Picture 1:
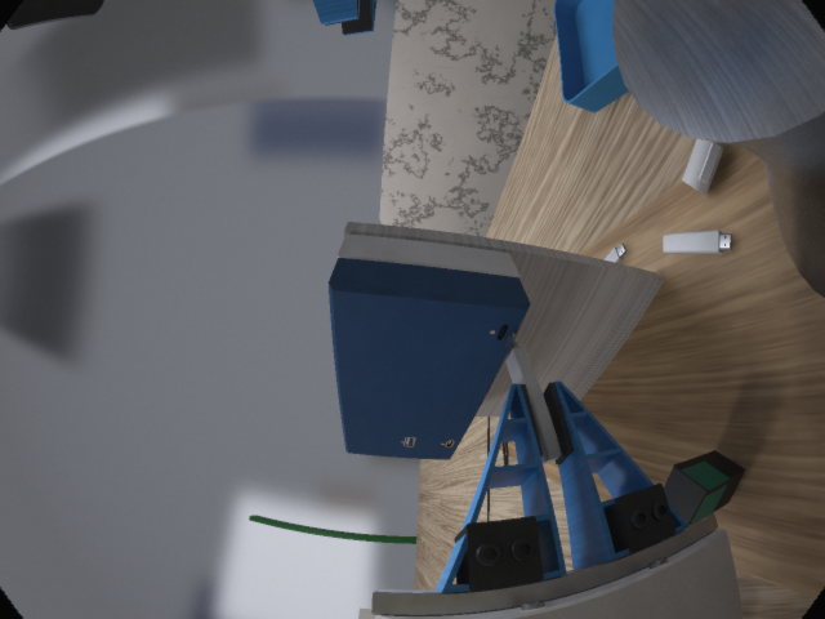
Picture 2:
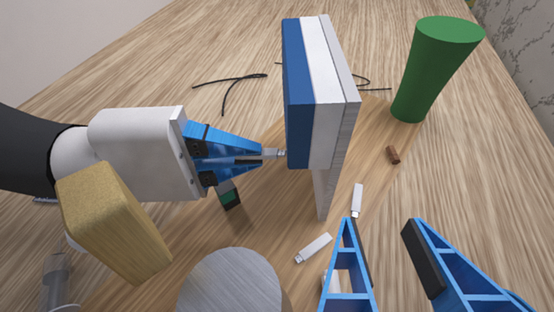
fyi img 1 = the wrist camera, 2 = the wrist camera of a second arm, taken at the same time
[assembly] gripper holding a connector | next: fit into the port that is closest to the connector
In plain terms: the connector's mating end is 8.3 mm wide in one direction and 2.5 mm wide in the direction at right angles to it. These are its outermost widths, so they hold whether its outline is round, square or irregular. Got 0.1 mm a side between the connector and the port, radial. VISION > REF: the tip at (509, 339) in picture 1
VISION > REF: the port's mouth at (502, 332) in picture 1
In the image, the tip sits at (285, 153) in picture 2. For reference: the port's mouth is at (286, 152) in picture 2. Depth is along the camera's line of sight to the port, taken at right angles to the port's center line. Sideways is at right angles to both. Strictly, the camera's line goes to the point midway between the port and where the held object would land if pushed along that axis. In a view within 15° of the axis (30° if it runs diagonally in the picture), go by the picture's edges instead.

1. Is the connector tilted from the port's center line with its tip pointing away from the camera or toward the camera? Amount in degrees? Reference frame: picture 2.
toward, 14 degrees
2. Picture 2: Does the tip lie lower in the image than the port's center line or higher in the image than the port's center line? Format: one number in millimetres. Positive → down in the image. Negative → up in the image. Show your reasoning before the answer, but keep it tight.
Tip at (285, 153), port at (286, 152)
Gap along the axis ≈ 0.9 mm
Pushed straight in, it lands at (286, 153)
Its miss has a component of 0.6 px down in the image
Scale that way ≈ 1.1 px/mm
Offset = 0.6 / 1.1 = 0.5 mm
Answer: 0.5
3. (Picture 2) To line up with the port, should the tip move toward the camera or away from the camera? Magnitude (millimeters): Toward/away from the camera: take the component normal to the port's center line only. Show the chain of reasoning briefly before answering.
Picture 2: tip at (285, 153), port at (286, 152)
Picture 1: tip at (509, 339), port at (502, 332)
Let g be the gap along the axis, d the offset away from picture 2's camera, and s the offset downward in picture 2
s ≈ 0.6 mm
In picture 2 it looks 1.1 mm out along the axis: 1.0 g + 0.03 d = 1.1
In picture 1 it looks 3.2 mm out along the axis: 0.73 g + 0.64 d - 0.24 s = 3.2
Solving: g = 1.0 mm, d = 4.1 mm
Answer: toward, 4.1 mm
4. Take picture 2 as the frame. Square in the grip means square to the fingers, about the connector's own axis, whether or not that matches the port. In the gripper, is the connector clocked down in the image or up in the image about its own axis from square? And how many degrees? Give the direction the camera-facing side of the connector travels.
down, 1 degree
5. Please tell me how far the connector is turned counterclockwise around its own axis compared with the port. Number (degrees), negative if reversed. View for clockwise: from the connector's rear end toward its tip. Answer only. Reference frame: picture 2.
7
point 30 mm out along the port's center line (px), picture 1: (519, 398)
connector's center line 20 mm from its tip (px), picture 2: (264, 153)
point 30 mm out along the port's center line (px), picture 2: (253, 153)
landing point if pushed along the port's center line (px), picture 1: (509, 337)
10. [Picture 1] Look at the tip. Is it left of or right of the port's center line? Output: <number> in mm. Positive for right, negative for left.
2.0
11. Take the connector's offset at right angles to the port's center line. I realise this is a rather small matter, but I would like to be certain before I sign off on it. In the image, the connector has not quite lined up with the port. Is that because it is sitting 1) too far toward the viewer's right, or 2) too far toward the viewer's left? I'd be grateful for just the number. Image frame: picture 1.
1
